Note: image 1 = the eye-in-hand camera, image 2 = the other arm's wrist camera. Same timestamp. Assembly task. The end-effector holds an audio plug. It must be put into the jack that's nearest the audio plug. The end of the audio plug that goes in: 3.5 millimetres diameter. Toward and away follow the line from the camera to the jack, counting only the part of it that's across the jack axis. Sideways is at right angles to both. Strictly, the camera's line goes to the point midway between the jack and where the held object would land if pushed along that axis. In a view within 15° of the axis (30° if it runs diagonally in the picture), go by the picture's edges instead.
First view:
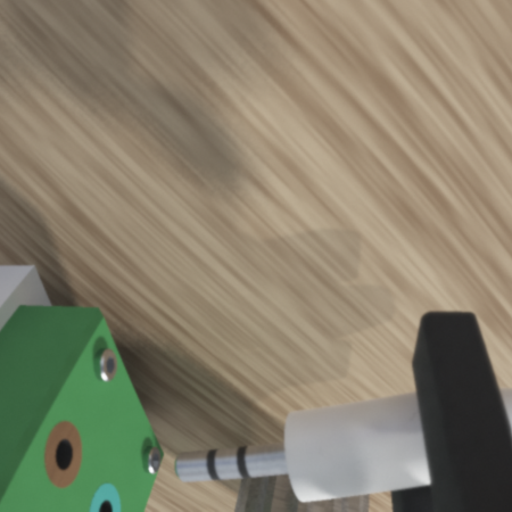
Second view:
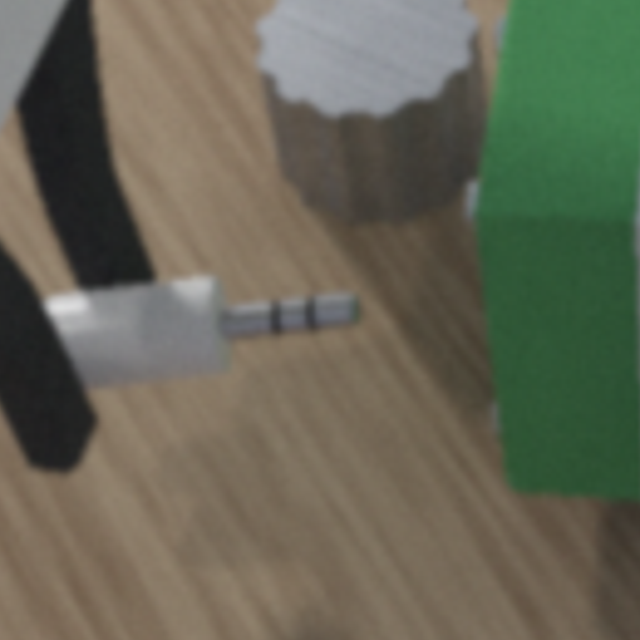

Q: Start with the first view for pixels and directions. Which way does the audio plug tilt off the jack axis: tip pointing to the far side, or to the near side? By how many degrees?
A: Far side, 6°
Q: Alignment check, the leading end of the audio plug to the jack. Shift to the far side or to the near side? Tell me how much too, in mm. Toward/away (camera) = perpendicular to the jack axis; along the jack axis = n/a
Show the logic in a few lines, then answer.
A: The first view: tip at (179, 467), jack at (64, 454)
The second view: tip at (359, 308), jack at (499, 319)
Let g be the gap along the axis, d the offset away from the first view's camera, and s the offset downward in the first view
s ≈ -0.3 mm
In the first view it looks 13.1 mm out along the axis: 0.83 g + 0.55 d = 13.1
In the second view it looks 14.0 mm out along the axis: 0.99 g - 0.12 d + 0.04 s = 14.0
Solving: g = 14.4 mm, d = 2.1 mm
Answer: Near side, 2.1 mm
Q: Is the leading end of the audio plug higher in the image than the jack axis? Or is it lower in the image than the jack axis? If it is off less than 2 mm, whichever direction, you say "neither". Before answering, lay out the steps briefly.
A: Tip at (179, 467), jack at (64, 454)
Gap along the axis ≈ 14.4 mm
Pushed straight in, it lands at (72, 453)
Its miss has a component of 2.4 px toward the top of the picture
Scale that way ≈ 8.03 px/mm
Offset = 2.4 / 8.03 = 0.3 mm
Answer: neither
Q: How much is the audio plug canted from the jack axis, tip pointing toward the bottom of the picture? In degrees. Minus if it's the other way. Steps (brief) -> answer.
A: Tip at (179, 467)
20 mm back along its center line: (354, 448)
If it were straight, that would be at (357, 476)
The difference has a component of 27.4 px toward the top of the picture
At about 9.3 px/mm, that's 27.4 / 9.3 = 2.9 mm
Its tail end leans asin(2.9 / 20) = 8° that way, so its tip points toward the bottom of the picture
Answer: 8
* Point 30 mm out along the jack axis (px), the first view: (314, 478)
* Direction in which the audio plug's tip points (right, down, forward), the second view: [0.99, -0.12, -0.07]
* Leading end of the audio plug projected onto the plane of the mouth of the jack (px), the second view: (502, 316)
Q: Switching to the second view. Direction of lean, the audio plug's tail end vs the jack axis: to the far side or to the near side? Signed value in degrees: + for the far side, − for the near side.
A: -3
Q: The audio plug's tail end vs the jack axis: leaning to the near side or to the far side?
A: Near side
